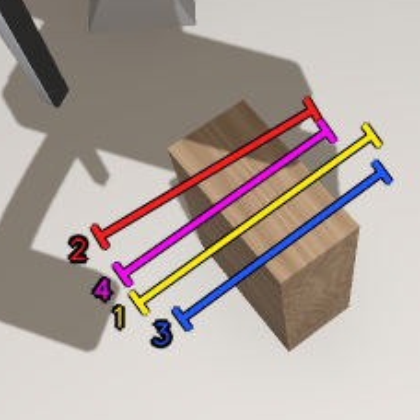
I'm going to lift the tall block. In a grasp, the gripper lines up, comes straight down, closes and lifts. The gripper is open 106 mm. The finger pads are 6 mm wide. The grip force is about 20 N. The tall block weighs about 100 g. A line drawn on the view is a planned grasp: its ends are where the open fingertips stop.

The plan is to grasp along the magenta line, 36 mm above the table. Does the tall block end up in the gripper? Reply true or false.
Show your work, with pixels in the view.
Open fingertips: (122, 274) and (326, 131)
Way in: clear.
The fingers overlap it by 41 mm from their tips.
Width at the pads: 32 mm
Once gripped, the pads press on it head-on.
Weight: about 100 g
Center of mass: (268, 236), 25 mm horizontally from the middle of where it's gripped
The pads can hold that.
Answer: true
